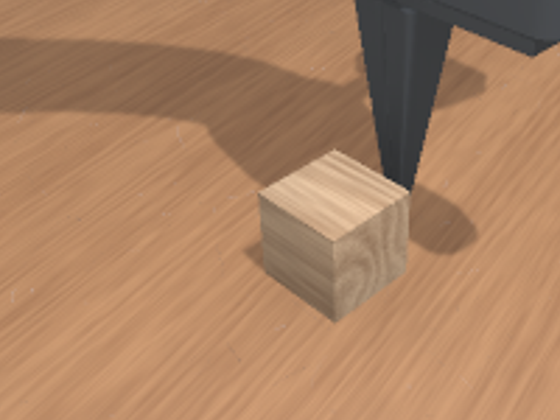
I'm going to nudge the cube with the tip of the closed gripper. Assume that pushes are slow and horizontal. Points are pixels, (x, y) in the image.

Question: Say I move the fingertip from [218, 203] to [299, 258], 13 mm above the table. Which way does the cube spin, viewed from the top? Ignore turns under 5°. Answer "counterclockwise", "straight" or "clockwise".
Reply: counterclockwise
